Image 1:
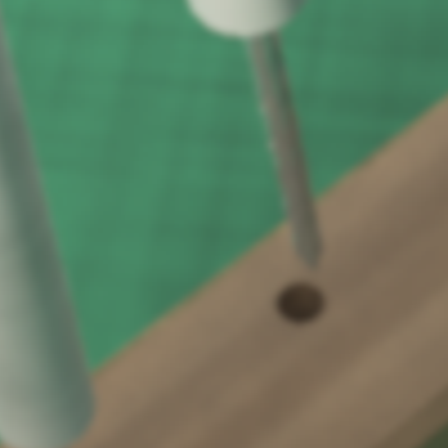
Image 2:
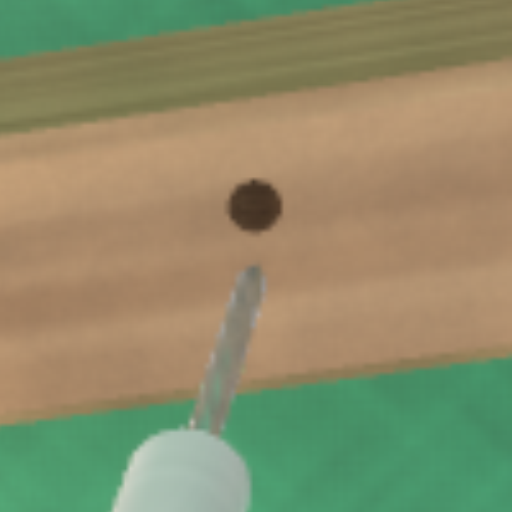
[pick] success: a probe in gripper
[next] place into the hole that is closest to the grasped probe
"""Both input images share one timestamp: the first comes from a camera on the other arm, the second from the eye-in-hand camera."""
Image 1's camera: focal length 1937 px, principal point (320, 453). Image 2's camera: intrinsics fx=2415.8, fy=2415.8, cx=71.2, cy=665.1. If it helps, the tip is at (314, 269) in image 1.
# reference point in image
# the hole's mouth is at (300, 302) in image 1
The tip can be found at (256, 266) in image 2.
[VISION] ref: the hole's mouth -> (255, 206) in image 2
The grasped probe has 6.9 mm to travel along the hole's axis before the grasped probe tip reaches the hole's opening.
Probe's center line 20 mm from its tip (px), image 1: (280, 121)
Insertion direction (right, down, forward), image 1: [0.03, 0.50, 0.87]
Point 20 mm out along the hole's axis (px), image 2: (257, 301)
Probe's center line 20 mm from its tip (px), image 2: (220, 382)
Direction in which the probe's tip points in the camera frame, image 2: [0.18, -0.51, 0.84]
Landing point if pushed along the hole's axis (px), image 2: (255, 234)
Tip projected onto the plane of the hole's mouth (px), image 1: (317, 320)

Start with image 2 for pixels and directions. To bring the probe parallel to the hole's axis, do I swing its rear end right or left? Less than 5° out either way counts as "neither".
Right

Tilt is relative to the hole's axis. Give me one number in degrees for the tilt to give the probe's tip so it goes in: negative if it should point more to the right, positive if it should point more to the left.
+7°

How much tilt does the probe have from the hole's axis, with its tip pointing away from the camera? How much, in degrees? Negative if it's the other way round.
-2

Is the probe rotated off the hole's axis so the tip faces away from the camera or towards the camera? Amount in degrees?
2° towards

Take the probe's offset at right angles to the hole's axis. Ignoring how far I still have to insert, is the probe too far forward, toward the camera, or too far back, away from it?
It's too far back.

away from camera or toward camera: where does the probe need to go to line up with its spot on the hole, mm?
toward camera, 2.2 mm
